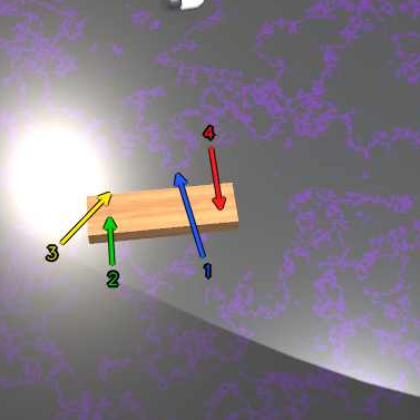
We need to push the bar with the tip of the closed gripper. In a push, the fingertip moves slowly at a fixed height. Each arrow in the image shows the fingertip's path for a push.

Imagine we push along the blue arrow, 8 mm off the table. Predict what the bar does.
It slides, and turns counterclockwise by about 50° (seen from above).
